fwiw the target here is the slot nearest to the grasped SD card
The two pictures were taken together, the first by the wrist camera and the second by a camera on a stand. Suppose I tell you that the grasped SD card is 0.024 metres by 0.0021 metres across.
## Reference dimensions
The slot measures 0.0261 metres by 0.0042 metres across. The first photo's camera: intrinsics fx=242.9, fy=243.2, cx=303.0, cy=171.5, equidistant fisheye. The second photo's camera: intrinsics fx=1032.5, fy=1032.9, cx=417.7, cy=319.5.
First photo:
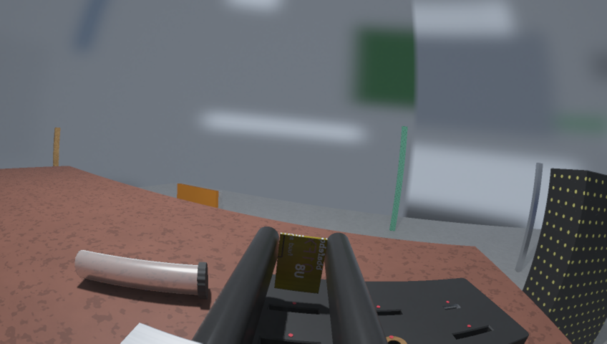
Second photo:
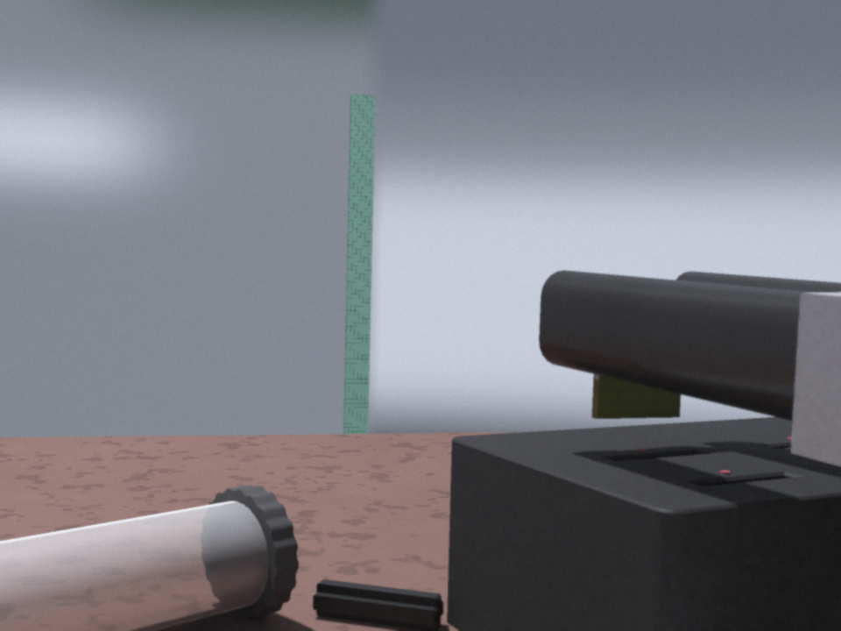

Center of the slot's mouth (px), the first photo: (293, 309)
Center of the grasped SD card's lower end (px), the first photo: (296, 290)
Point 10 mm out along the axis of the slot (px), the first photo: (295, 294)
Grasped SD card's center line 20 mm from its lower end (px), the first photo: (301, 257)
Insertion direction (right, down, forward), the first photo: [-0.10, 0.99, 0.07]
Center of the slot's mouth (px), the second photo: (657, 455)
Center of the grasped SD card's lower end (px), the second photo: (636, 417)
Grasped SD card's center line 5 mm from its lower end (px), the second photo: (637, 396)
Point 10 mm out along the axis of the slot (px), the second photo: (659, 410)
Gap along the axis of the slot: 0.7 cm
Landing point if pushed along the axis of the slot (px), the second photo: (635, 448)
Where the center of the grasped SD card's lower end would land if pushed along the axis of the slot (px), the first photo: (295, 300)
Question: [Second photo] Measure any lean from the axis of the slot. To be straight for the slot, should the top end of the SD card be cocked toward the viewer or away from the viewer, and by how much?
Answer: Toward the viewer, 3°
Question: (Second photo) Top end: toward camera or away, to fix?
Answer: toward
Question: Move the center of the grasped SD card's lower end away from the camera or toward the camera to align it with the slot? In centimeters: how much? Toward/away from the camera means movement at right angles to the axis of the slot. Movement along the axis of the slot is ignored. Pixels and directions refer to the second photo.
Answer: 0.7 cm toward
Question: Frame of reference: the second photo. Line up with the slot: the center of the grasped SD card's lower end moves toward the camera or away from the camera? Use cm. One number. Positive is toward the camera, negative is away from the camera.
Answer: 0.7
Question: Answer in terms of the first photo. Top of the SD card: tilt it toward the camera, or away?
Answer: Toward
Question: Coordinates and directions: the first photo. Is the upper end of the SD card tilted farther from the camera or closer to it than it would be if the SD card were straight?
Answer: farther
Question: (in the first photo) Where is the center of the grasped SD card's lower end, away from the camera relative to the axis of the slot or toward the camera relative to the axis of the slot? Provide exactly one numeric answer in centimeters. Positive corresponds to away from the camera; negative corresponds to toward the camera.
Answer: 0.8
